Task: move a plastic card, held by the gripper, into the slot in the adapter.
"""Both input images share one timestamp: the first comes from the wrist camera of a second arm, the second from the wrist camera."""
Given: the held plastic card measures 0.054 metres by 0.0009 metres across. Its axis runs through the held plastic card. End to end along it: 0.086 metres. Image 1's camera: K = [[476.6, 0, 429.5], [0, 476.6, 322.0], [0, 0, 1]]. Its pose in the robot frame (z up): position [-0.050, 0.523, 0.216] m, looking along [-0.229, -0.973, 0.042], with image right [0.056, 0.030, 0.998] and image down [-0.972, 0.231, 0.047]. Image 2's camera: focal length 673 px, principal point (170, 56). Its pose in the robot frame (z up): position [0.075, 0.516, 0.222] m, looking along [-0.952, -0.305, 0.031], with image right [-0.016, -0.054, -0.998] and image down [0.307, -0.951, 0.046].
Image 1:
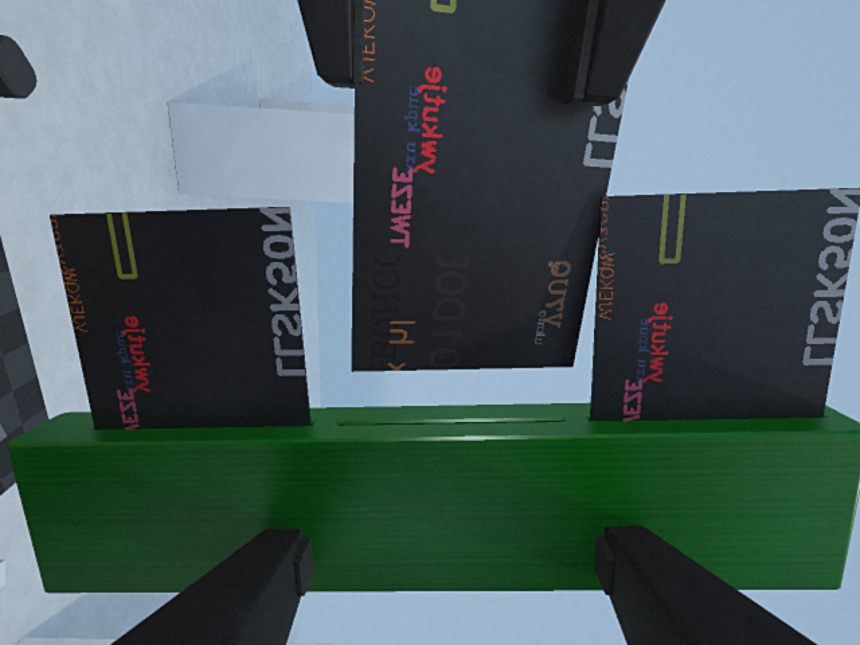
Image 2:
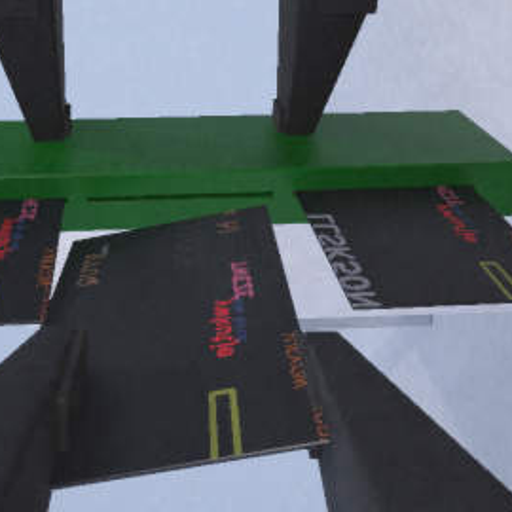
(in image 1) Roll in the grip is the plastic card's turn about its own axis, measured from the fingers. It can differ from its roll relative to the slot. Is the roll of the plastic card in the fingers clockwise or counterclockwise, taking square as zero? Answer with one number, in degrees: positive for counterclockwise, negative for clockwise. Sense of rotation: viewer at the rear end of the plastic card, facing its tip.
12.4

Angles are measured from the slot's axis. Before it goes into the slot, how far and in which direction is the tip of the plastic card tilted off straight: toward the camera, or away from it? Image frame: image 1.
6.9° away from the camera

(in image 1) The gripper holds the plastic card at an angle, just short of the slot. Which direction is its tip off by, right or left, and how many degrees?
Left, 6.1 degrees

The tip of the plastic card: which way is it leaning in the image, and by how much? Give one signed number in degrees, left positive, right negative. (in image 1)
6.1°

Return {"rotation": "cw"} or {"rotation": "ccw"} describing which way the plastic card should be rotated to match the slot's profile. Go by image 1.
{"rotation": "cw"}
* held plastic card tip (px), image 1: (466, 368)
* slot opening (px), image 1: (449, 421)
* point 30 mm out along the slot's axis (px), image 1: (446, 299)
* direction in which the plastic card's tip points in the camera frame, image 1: [-0.07, 0.93, 0.35]
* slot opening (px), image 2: (181, 197)
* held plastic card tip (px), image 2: (169, 224)
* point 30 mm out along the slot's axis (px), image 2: (192, 257)
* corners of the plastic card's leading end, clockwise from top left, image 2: (78, 239), (261, 204), (262, 208), (79, 242)
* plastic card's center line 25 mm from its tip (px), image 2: (165, 269)
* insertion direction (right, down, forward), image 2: [-0.07, -0.30, 0.95]
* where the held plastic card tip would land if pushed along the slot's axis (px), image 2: (166, 199)
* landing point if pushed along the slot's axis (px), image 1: (467, 420)
